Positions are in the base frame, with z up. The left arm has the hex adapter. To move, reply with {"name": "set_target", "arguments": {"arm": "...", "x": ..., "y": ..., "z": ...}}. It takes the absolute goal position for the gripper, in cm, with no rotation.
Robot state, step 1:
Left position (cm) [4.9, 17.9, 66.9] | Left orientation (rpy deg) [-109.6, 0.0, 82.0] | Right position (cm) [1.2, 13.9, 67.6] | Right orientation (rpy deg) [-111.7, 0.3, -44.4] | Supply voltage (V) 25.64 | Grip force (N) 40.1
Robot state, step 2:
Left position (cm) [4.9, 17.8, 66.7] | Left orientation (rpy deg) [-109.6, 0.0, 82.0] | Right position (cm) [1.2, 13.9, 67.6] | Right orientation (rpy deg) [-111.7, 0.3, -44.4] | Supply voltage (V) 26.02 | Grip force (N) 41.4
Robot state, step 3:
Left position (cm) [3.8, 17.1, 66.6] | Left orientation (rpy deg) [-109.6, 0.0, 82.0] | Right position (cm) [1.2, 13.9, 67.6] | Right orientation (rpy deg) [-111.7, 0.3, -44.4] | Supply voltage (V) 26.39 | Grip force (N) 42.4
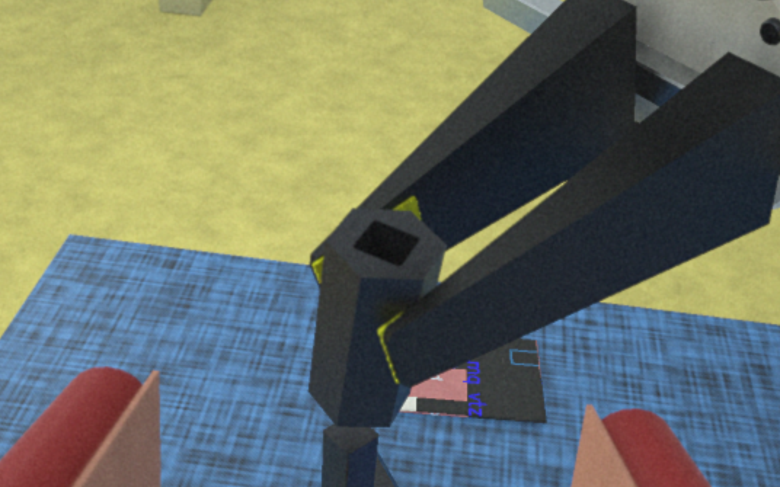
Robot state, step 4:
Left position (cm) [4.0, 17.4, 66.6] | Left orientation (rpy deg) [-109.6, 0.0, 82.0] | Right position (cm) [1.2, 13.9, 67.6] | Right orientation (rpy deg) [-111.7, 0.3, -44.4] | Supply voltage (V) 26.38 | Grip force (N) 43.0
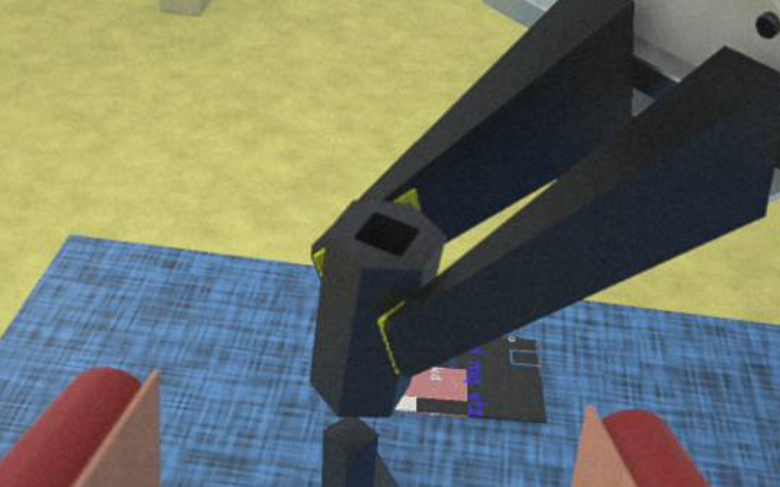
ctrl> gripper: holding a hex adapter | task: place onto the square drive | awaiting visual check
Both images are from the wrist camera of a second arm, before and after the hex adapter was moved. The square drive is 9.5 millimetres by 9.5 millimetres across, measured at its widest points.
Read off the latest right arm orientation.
[-111.7, 0.3, -44.4]
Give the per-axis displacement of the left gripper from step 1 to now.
[-0.9, -0.5, -0.3]
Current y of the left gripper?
17.4 cm
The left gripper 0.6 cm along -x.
{"name": "set_target", "arguments": {"arm": "left", "x": 3.4, "y": 17.4, "z": 66.6}}
